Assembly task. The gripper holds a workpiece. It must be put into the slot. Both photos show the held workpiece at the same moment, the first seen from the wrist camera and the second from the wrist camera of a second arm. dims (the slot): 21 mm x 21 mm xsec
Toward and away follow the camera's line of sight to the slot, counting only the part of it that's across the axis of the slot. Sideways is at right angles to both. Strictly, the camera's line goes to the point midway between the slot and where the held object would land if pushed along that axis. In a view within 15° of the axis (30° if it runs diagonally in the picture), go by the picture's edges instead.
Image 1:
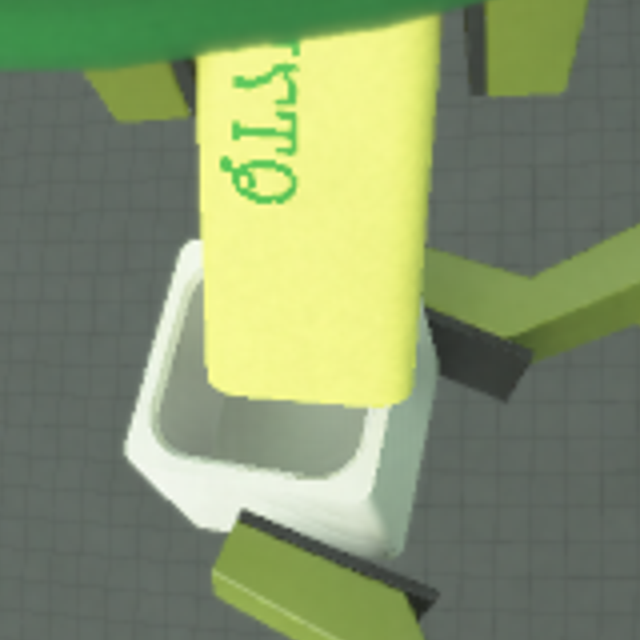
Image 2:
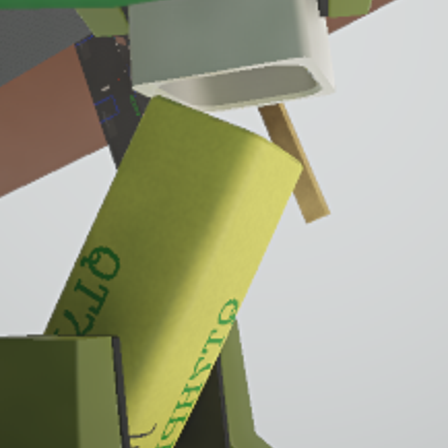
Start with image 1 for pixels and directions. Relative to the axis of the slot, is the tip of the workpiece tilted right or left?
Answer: Left
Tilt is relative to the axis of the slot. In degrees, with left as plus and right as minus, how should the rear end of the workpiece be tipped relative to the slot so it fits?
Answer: +21°
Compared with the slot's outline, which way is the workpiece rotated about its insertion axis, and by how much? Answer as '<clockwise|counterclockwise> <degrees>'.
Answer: counterclockwise 9
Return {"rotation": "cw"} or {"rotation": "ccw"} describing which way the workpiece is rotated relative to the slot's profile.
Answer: {"rotation": "ccw"}
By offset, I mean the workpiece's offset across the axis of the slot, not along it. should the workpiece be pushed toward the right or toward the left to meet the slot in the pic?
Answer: toward the left
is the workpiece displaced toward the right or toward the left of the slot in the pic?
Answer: toward the right
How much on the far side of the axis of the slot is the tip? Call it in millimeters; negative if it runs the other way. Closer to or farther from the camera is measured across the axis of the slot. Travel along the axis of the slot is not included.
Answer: -3
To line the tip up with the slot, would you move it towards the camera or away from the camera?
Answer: Away
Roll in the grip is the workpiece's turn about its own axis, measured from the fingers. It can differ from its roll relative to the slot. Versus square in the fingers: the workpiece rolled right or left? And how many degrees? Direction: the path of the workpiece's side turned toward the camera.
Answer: Left, 3 degrees
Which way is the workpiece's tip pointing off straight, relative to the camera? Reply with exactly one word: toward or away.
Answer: toward
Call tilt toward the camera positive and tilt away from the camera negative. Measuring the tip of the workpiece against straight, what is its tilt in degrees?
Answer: +22°
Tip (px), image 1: x=316, y=340
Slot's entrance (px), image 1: x=270, y=364
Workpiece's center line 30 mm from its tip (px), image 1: x=324, y=52
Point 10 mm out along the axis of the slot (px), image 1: x=247, y=324
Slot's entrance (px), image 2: x=241, y=90
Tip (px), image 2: x=230, y=130
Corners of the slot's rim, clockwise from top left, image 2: x=148, y=87, x=296, y=62, x=322, y=93, x=198, y=112
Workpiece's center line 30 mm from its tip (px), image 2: x=141, y=325
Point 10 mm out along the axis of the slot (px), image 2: x=248, y=157
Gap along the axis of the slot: 7 mm
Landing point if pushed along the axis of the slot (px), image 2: x=225, y=83
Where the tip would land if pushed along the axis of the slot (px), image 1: x=328, y=366
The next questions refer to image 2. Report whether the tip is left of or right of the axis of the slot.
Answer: Left
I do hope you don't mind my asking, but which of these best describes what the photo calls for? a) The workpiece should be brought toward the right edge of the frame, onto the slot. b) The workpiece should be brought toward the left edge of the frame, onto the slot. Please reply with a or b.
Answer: a
